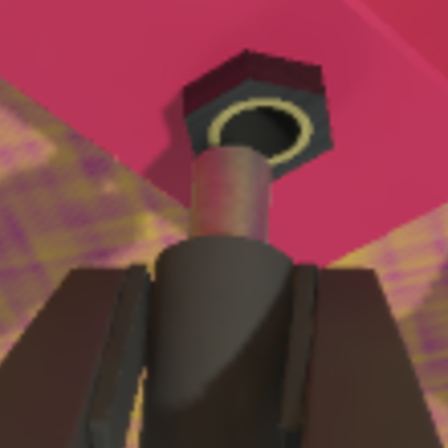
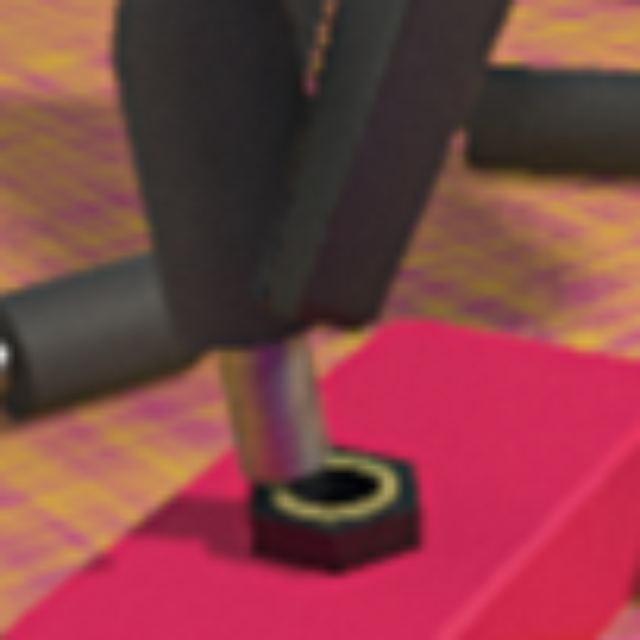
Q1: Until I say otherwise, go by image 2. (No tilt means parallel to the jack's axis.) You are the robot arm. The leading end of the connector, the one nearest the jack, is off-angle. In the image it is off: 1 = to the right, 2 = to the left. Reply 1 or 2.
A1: 1
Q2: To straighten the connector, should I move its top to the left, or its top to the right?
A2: Top to the right
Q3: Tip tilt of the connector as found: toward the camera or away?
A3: As found, the tip is tilted 4.8° toward the camera.
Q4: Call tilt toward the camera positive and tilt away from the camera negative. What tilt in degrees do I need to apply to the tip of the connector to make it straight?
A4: -4.8°
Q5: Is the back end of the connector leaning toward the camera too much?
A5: No
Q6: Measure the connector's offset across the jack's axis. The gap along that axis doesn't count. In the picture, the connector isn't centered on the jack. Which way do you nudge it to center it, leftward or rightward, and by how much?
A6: Rightward, 3.9 mm
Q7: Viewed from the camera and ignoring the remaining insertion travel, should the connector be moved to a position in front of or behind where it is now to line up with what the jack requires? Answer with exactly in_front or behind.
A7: in_front
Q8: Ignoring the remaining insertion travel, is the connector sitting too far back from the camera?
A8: Yes.
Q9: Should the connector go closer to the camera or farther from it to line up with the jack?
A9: Closer
